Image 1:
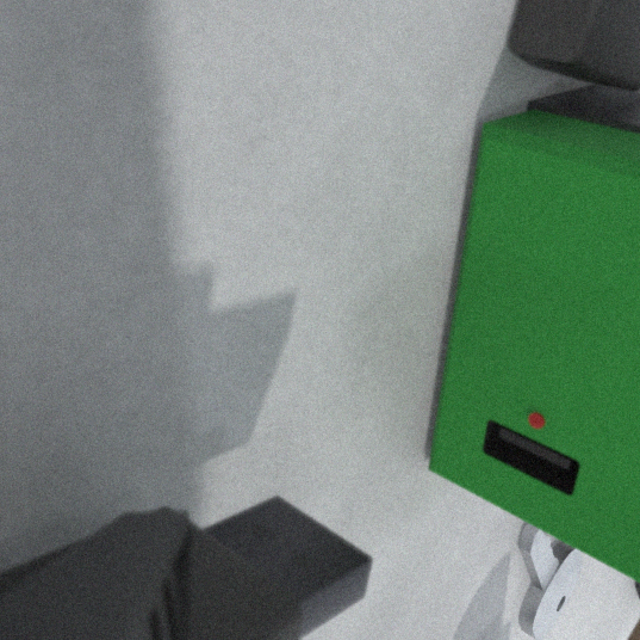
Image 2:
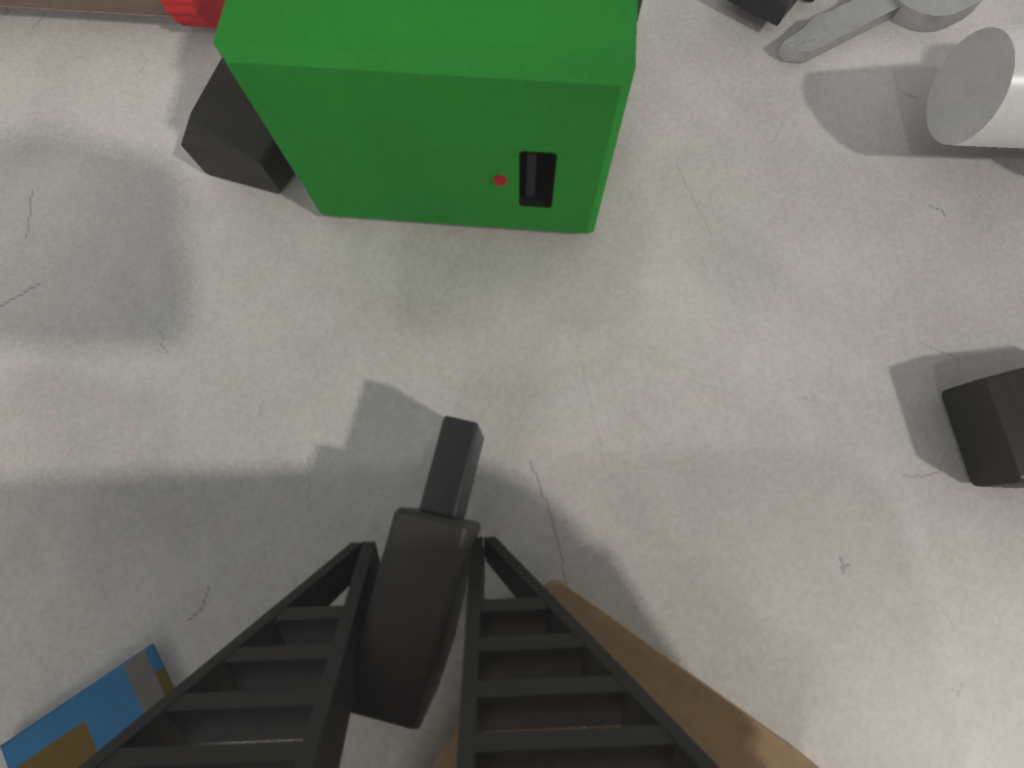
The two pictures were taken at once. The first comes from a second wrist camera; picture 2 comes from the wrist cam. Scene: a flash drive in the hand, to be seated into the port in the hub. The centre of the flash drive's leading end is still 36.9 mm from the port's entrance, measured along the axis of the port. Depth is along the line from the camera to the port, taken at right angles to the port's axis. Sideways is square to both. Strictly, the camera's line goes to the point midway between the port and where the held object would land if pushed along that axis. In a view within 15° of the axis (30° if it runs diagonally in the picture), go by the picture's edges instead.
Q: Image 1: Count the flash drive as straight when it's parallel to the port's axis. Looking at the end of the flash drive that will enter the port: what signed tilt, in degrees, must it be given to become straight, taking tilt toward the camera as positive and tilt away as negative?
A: 6°

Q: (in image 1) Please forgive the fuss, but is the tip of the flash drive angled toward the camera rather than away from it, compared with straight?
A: No

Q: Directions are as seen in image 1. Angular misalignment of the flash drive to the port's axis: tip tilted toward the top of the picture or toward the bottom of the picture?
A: Down

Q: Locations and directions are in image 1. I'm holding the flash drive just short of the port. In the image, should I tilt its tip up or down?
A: Up

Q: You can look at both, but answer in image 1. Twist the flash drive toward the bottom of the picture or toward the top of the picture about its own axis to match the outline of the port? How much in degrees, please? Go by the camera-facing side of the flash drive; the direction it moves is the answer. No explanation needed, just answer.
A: 0°
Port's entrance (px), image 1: [529, 456]
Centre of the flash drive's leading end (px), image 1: [320, 544]
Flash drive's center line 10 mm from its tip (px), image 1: [242, 585]
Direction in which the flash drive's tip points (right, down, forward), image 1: [0.66, -0.16, 0.74]
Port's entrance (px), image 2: [536, 181]
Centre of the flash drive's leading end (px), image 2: [466, 426]
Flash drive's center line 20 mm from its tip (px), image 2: [427, 578]
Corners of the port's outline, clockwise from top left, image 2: [519, 150], [557, 153], [551, 208], [518, 205]
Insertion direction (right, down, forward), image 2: [0.09, -0.96, 0.26]
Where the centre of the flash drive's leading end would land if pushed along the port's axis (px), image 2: [492, 191]
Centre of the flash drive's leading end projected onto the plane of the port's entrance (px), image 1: [517, 400]
